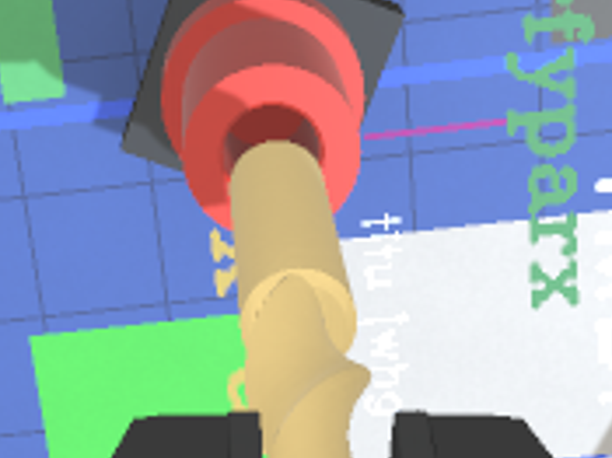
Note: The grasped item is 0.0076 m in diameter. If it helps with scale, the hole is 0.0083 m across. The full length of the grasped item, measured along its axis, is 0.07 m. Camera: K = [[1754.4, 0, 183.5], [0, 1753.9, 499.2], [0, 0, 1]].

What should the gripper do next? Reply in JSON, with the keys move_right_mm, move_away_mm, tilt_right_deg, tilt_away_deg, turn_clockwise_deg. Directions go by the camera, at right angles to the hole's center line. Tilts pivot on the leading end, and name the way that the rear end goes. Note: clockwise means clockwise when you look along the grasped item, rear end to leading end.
{"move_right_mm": 0.0, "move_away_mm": -0.1, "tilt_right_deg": 0, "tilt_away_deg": 0, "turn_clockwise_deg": 0}

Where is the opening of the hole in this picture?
x=271, y=154

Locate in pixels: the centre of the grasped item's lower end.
x=276, y=184

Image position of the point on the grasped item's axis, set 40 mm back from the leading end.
x=307, y=378

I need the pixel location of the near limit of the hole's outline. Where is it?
x=264, y=106

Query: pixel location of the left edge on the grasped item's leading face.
x=239, y=191

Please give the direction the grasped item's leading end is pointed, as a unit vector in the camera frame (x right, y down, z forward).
[0.00, -0.45, 0.89]

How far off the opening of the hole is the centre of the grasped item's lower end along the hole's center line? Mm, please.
8.5 mm

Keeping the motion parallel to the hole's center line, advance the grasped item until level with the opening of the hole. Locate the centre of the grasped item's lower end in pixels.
x=271, y=155

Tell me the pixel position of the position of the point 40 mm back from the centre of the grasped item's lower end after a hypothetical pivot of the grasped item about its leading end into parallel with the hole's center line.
x=307, y=378
